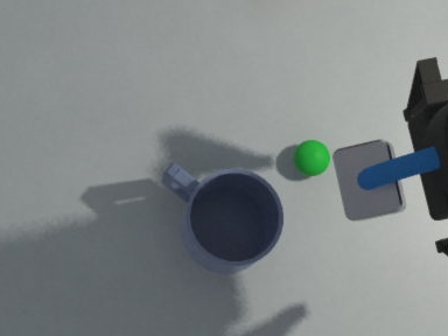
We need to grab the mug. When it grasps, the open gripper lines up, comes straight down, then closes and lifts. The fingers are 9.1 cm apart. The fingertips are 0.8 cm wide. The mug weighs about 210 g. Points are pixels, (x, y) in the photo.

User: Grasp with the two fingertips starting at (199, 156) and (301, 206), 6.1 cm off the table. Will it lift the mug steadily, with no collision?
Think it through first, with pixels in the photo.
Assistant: Way in: clear.
The fingers overlap it by 2.7 cm from their tips.
They meet a corner or a slope.
That's too steep for friction to hold.
Answer: No.
